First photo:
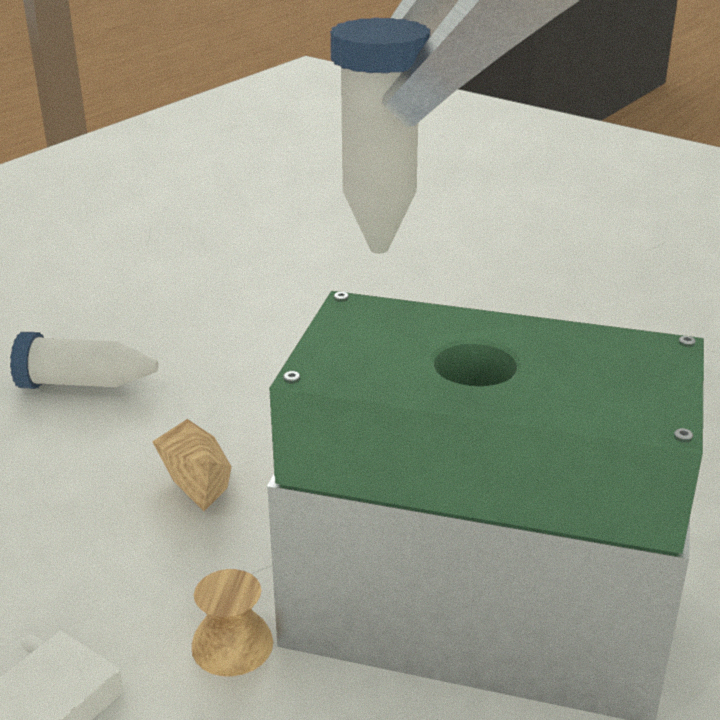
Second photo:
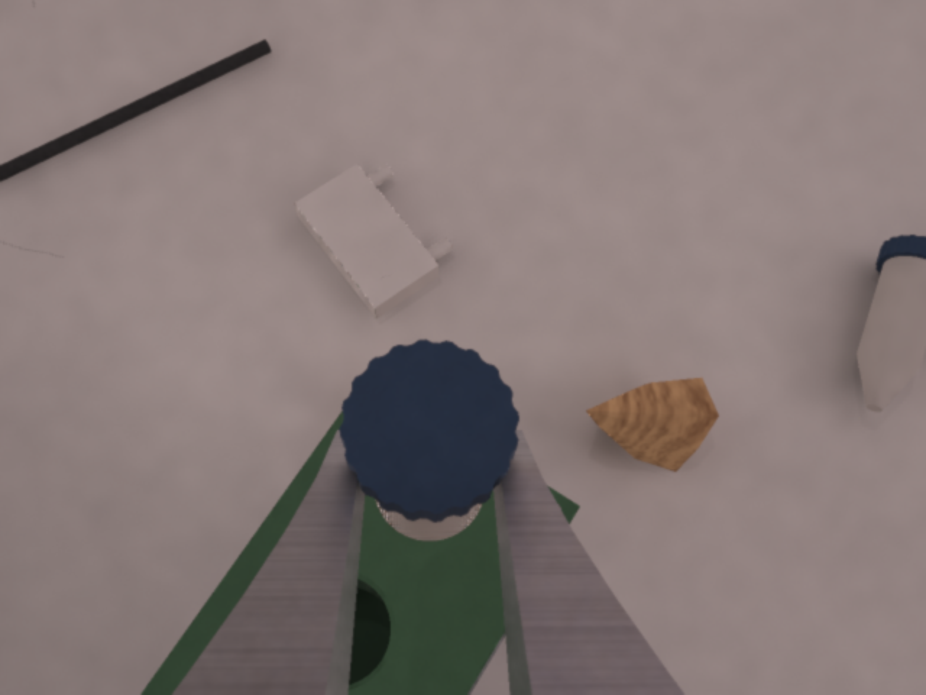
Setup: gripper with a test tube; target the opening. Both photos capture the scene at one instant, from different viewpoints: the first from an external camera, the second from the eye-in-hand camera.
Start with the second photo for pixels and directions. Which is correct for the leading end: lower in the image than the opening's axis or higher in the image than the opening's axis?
Higher
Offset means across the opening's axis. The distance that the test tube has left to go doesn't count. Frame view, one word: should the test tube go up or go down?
down
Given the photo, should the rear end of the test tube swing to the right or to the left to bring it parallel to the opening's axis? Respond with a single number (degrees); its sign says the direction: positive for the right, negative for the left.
0
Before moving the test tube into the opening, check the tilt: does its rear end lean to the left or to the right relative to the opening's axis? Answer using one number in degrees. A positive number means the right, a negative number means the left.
0
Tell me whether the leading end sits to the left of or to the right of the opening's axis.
Right
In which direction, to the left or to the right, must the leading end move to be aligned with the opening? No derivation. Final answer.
Left
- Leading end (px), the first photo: (379, 249)
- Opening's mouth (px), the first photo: (475, 361)
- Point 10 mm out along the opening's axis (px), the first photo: (477, 334)
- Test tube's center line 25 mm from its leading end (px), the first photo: (379, 173)
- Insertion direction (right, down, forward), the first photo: [0.00, 0.85, 0.52]
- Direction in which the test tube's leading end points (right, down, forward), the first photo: [0.00, 0.85, 0.52]
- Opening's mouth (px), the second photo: (336, 629)
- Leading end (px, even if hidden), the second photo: (429, 503)
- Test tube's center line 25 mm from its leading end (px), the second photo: (429, 479)
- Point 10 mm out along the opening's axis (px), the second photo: (332, 627)
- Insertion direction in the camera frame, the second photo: [-0.03, 0.33, 0.94]
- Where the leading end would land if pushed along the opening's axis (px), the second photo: (429, 526)
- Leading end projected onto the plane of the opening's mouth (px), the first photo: (378, 339)
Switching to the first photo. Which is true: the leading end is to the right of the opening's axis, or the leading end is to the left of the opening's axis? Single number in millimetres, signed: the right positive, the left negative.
-31.1
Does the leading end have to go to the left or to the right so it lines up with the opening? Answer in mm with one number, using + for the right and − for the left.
31.1
